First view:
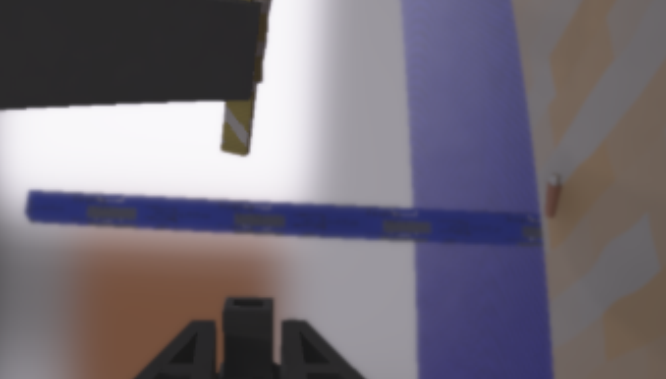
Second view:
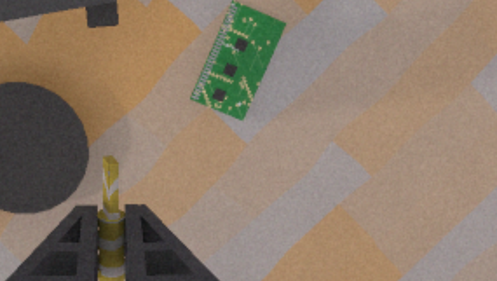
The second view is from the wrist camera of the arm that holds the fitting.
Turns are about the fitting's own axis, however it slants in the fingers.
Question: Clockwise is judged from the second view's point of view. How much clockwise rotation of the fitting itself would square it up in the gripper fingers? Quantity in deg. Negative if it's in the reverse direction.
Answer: 17
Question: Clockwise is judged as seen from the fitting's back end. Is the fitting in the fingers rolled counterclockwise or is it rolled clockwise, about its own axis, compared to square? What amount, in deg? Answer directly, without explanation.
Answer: clockwise, 17°
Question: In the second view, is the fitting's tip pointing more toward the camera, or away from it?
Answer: toward
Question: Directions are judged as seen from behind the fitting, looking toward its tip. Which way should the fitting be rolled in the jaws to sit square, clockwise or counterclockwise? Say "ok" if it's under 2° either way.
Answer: counterclockwise
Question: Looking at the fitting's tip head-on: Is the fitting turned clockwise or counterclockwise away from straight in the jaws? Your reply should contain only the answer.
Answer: counterclockwise
